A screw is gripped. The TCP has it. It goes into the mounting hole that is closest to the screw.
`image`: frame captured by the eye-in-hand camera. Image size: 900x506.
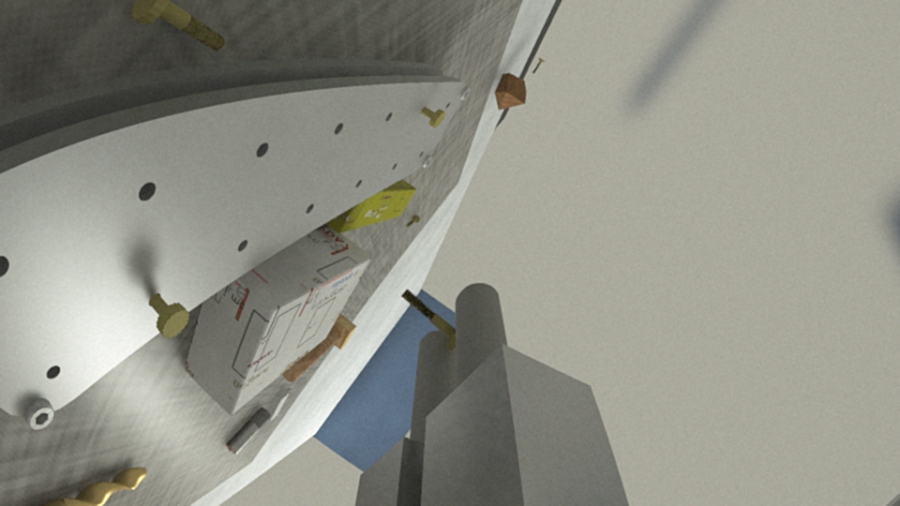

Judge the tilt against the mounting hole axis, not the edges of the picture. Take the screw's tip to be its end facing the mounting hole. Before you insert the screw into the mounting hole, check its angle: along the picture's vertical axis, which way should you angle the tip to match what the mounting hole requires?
Down
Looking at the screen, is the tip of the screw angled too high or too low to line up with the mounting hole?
Too high
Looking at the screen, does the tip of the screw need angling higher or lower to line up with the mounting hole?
Lower
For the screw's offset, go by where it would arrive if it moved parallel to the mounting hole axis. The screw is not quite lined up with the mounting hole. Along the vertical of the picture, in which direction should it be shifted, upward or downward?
Upward
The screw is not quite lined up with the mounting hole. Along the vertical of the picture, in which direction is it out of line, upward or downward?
Downward
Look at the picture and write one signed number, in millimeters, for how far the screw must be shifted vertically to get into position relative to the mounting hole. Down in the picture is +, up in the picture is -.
-3.0 mm
